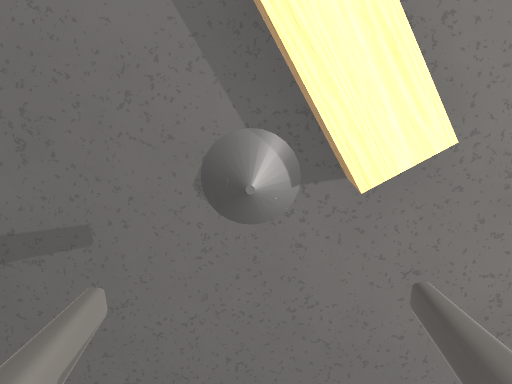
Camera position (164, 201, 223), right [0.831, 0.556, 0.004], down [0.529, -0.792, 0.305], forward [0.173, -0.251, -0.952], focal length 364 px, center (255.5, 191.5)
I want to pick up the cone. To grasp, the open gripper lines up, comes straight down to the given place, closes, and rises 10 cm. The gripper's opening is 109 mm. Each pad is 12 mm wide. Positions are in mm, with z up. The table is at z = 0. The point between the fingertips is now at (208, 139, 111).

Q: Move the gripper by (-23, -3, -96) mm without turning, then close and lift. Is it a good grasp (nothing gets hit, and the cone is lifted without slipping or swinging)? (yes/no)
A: no

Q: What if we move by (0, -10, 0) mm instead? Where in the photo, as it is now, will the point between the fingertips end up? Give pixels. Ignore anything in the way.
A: (243, 316)

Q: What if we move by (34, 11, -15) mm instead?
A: (342, 297)

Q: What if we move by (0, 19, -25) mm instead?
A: (283, 229)

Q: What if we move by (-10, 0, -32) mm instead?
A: (238, 243)

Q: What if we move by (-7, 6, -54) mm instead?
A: (251, 218)

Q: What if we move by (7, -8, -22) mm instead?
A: (260, 289)

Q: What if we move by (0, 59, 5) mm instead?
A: (368, 166)
